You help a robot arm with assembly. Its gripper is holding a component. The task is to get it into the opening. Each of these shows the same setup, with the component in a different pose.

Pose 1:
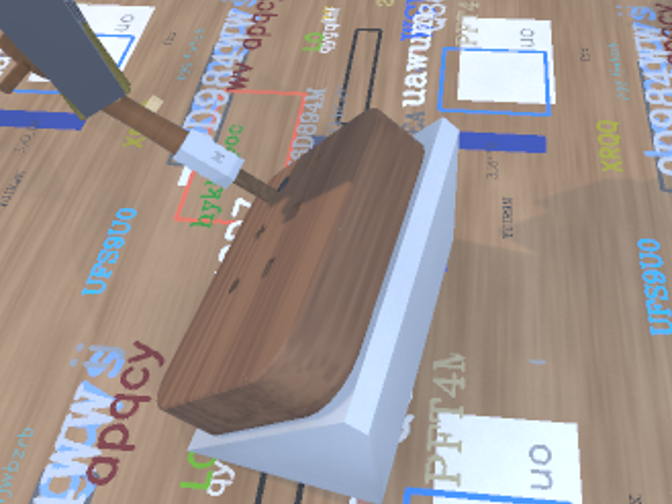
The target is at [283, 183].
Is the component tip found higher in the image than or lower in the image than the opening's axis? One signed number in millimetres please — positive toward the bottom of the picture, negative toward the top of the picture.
5
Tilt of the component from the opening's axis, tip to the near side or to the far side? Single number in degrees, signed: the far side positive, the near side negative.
-3.3
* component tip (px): [272, 196]
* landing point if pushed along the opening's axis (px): [273, 197]
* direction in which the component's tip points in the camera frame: [0.79, 0.51, 0.34]

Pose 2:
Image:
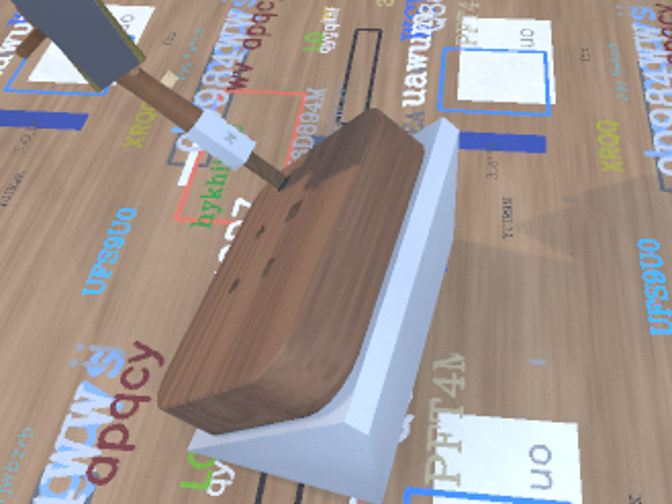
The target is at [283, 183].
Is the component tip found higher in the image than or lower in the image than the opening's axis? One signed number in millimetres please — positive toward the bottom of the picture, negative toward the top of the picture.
0
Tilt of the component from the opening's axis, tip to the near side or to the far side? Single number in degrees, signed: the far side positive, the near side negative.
0.0
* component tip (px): [280, 181]
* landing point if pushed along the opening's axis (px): [283, 183]
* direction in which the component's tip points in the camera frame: [0.74, 0.56, 0.39]

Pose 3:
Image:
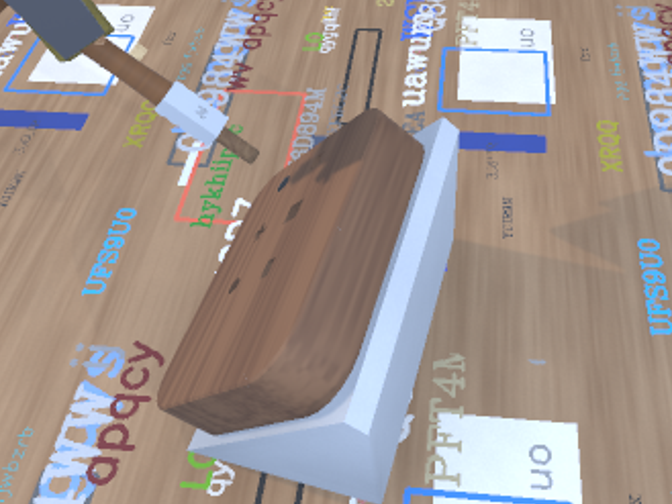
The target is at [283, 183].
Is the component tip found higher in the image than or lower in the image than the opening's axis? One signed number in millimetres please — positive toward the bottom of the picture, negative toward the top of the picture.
-1
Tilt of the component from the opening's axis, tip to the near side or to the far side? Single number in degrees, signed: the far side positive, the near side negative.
-0.7
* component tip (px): [255, 158]
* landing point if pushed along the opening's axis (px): [287, 180]
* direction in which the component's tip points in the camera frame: [0.74, 0.56, 0.37]

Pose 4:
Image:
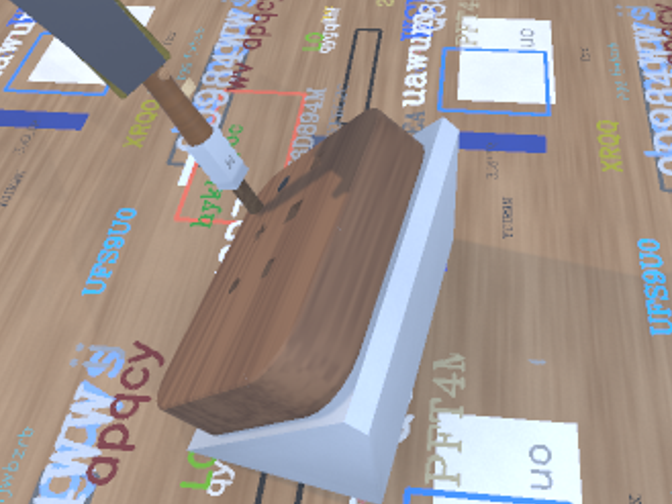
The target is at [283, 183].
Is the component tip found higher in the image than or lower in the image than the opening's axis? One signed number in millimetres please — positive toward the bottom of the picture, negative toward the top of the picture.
10
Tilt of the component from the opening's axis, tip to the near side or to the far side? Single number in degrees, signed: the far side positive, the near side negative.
21.3
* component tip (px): [256, 208]
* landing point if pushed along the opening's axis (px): [260, 211]
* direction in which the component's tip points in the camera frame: [0.38, 0.67, 0.64]

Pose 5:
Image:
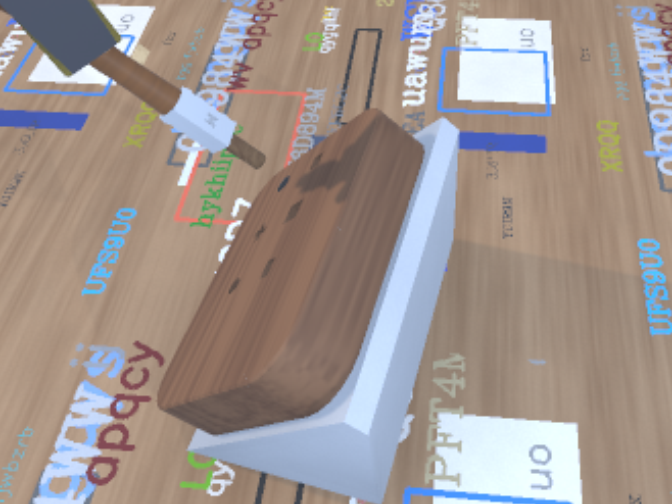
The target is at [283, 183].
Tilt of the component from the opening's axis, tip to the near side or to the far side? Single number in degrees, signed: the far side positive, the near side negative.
15.1
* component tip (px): [260, 162]
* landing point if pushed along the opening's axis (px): [293, 185]
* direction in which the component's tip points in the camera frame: [0.63, 0.48, 0.61]

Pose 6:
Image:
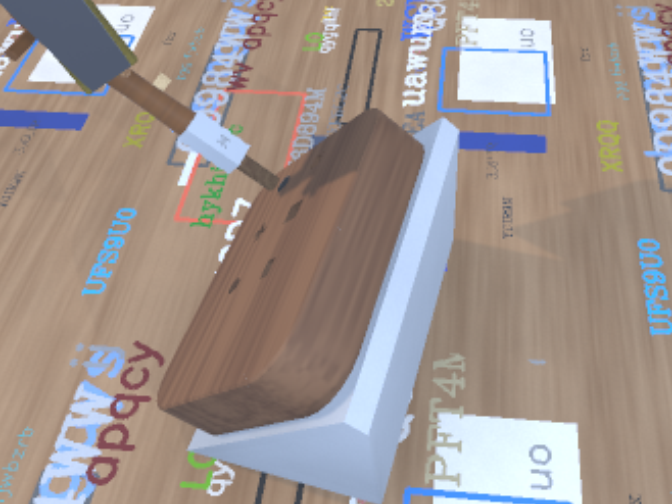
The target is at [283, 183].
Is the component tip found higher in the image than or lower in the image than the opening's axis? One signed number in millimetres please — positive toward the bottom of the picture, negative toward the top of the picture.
2
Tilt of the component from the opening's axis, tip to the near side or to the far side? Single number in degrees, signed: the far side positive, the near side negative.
-0.7
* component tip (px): [274, 184]
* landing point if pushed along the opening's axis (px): [281, 189]
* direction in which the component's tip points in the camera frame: [0.74, 0.56, 0.37]

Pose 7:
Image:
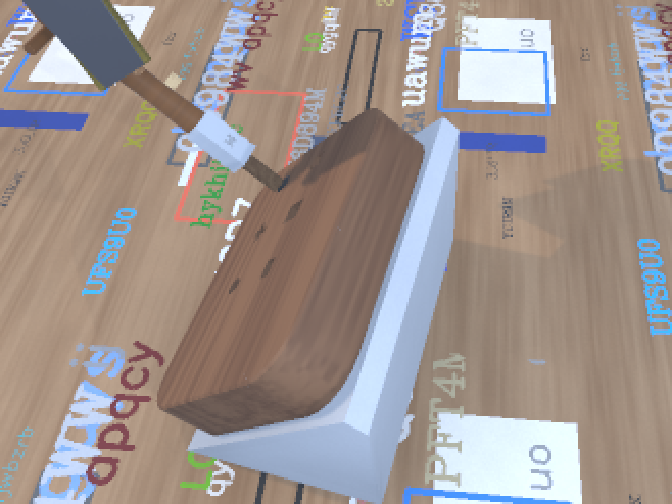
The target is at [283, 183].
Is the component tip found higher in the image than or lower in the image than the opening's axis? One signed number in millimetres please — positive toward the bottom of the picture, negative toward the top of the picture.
1
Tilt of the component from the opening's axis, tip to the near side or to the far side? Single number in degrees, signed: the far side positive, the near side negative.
-1.0
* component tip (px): [278, 185]
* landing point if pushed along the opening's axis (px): [279, 185]
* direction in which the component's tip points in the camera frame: [0.72, 0.59, 0.37]

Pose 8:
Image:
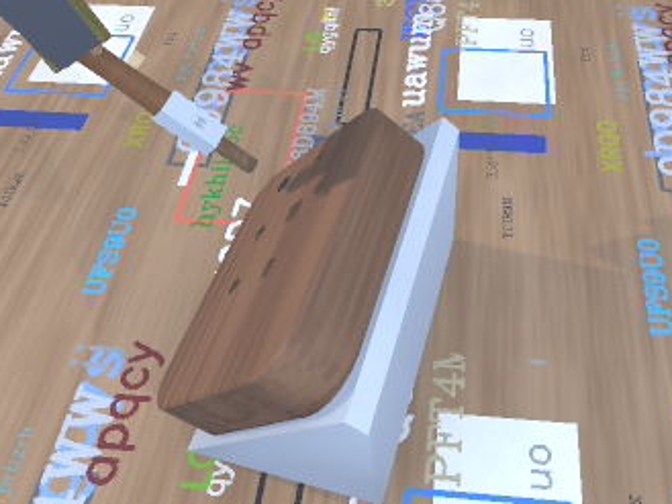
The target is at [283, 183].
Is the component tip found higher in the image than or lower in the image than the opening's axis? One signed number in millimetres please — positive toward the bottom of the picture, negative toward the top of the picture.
1
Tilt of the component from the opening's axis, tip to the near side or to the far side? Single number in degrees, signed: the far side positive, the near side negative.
2.3
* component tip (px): [253, 167]
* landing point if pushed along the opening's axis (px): [284, 188]
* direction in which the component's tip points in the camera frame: [0.72, 0.55, 0.42]
